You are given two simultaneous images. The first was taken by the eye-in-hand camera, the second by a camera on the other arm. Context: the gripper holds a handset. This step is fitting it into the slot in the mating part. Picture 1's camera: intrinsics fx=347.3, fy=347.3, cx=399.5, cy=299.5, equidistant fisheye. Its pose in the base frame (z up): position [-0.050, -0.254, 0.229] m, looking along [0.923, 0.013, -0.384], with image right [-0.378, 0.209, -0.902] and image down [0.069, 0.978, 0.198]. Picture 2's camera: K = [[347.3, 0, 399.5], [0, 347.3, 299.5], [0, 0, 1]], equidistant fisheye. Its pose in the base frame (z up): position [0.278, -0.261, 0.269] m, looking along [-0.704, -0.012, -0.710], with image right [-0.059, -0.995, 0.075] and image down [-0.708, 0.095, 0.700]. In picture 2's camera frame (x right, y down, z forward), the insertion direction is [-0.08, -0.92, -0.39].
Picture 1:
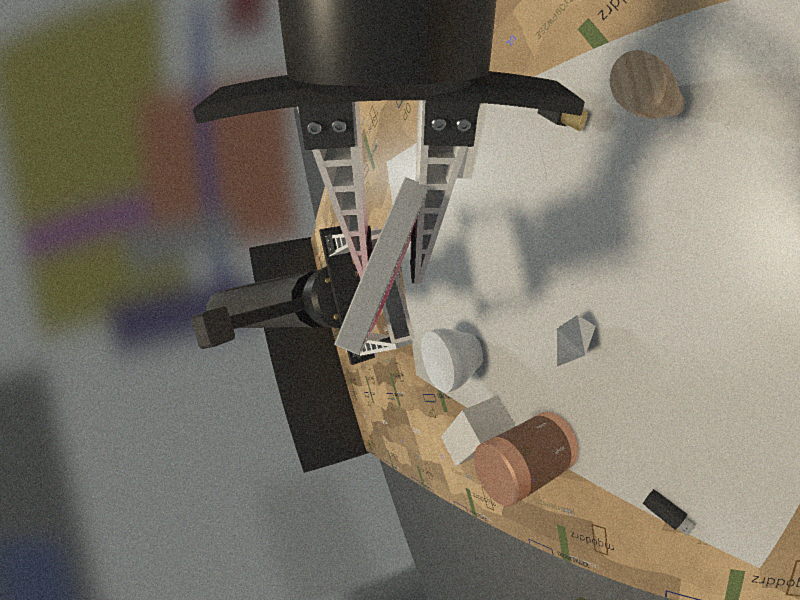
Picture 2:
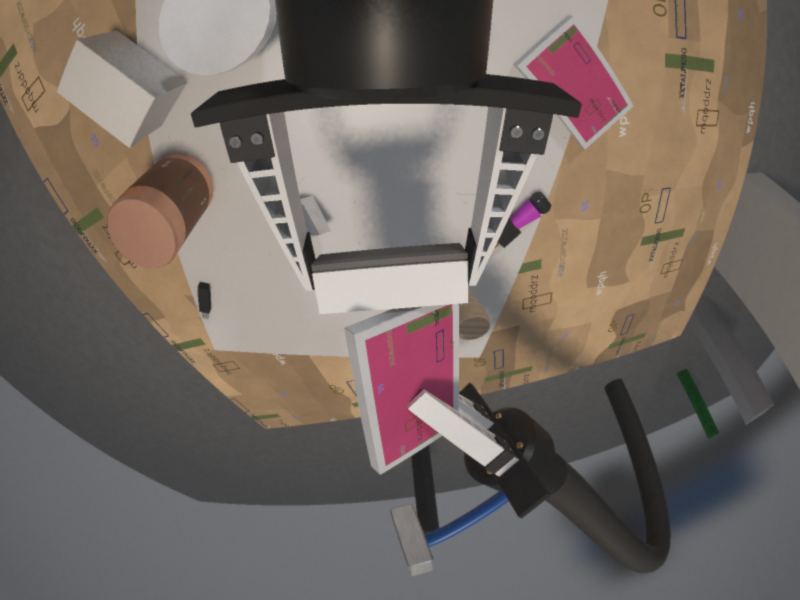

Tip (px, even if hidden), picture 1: x=386, y=278
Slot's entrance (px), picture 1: x=389, y=287
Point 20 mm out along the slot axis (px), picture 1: x=389, y=286
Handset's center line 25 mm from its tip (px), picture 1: x=386, y=276
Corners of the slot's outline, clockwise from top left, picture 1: x=368, y=240, x=384, y=236, x=410, y=335, x=394, y=339
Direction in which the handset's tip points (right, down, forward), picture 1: [-0.02, -0.01, 1.00]
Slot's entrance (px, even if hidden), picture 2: x=393, y=302
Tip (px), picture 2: x=405, y=307
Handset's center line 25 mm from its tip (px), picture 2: x=409, y=350
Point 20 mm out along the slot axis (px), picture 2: x=396, y=337
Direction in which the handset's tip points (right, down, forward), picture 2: [-0.08, -0.92, -0.39]
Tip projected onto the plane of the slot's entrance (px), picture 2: x=405, y=301
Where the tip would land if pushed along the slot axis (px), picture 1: x=386, y=278
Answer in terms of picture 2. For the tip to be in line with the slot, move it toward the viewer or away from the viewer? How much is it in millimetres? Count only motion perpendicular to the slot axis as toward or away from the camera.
0.4 mm away
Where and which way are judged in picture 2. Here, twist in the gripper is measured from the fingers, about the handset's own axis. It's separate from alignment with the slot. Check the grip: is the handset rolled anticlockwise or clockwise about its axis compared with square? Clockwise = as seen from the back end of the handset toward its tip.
Clockwise
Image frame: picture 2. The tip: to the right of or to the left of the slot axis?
Right
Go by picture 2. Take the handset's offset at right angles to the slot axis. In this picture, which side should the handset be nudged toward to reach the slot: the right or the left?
It should be nudged toward the left.
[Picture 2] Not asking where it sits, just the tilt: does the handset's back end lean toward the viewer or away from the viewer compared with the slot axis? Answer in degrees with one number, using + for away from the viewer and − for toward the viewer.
0
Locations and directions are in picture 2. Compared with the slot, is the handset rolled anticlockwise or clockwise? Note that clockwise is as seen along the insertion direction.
Clockwise
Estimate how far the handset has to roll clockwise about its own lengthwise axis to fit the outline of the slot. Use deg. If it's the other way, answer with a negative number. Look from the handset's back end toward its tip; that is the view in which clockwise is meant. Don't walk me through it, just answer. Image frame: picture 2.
-37
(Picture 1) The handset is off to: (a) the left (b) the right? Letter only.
a
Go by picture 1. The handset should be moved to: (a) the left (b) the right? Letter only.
b
